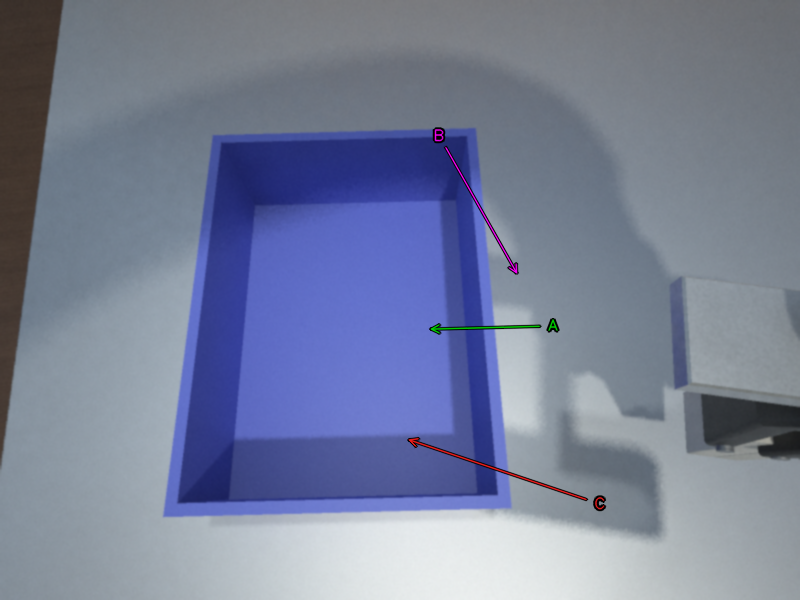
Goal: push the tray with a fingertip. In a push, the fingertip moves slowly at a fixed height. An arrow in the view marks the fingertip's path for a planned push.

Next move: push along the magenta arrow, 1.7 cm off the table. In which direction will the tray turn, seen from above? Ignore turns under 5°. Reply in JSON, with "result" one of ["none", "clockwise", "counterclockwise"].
{"result": "clockwise"}
